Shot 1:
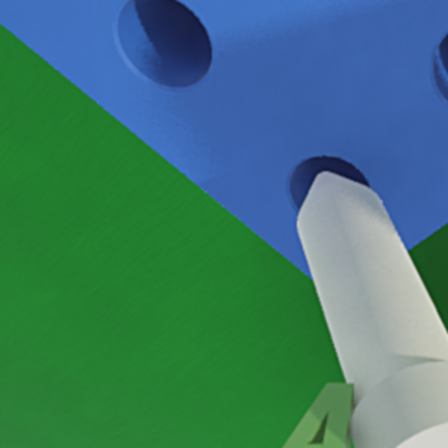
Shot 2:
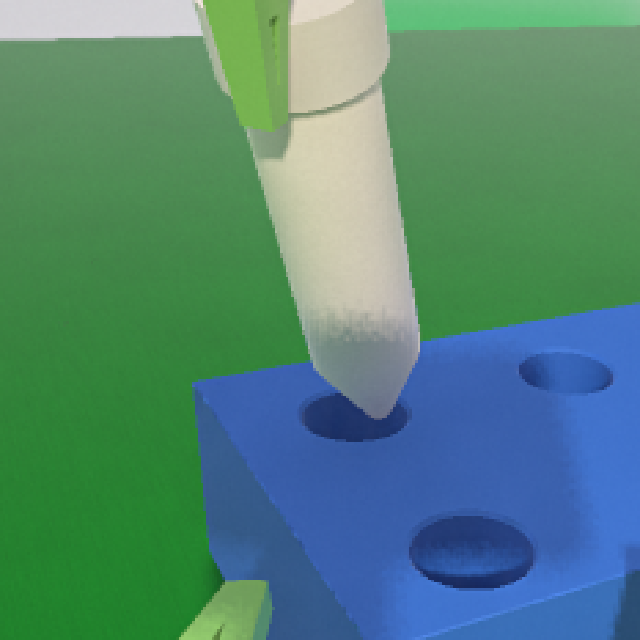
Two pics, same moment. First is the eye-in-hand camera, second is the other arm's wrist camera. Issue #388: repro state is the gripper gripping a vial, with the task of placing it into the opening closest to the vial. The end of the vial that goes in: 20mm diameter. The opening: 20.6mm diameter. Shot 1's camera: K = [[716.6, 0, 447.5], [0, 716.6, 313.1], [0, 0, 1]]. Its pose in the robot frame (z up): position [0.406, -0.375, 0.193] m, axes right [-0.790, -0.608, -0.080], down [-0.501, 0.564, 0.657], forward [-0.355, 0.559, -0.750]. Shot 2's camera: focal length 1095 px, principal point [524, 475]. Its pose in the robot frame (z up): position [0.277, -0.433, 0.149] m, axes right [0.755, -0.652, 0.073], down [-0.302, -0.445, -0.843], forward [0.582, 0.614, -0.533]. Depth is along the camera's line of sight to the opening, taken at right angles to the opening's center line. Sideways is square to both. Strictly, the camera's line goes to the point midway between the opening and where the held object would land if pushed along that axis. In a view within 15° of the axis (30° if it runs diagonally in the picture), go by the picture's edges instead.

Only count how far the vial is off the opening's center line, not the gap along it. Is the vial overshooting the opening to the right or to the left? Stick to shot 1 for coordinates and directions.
left
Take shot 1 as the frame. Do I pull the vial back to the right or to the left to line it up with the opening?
right
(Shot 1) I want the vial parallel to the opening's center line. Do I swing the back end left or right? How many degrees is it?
left, 22 degrees
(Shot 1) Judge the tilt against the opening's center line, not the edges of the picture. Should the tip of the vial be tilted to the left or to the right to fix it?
The tip should be tilted to the right.
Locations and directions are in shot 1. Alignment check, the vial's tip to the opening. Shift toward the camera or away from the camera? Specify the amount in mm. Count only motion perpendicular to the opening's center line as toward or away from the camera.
away, 4.3 mm
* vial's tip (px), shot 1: [325, 180]
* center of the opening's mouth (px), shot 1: [329, 194]
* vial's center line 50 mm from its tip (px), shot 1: [378, 311]
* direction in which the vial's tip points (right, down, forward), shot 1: [-0.33, -0.63, 0.70]
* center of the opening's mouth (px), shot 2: [355, 412]
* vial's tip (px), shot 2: [379, 408]
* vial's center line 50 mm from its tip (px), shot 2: [335, 210]
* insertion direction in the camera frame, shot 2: [-0.07, 0.84, 0.53]
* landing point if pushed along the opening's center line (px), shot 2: [379, 416]
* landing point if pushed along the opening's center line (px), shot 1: [327, 177]
